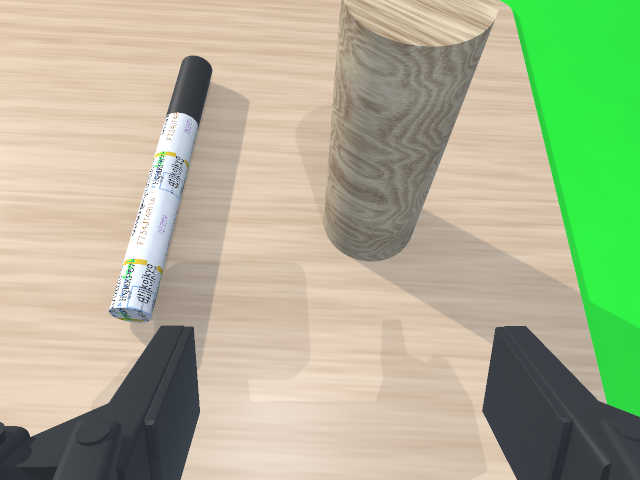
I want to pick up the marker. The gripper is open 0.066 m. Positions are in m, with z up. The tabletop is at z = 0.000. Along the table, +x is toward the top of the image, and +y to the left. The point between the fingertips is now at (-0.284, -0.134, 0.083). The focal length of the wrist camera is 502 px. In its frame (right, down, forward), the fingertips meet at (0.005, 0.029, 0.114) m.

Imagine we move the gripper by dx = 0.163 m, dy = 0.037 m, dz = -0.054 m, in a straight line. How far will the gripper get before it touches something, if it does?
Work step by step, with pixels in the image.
Path of the gripper's tip: (344, 369) to (250, 62)
Height above the table: 0.083 m to 0.029 m
After 0.069 m, a finger hits the cylinder at (401, 159).
Answer: About 0.069 m

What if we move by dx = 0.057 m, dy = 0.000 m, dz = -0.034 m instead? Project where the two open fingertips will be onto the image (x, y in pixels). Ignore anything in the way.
(235, 230) and (428, 232)

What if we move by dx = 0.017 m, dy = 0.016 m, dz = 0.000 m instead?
(137, 297) and (409, 298)

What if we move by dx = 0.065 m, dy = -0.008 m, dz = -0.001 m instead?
(253, 146) and (477, 150)

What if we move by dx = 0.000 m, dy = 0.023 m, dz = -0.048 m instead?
(148, 412) and (363, 411)
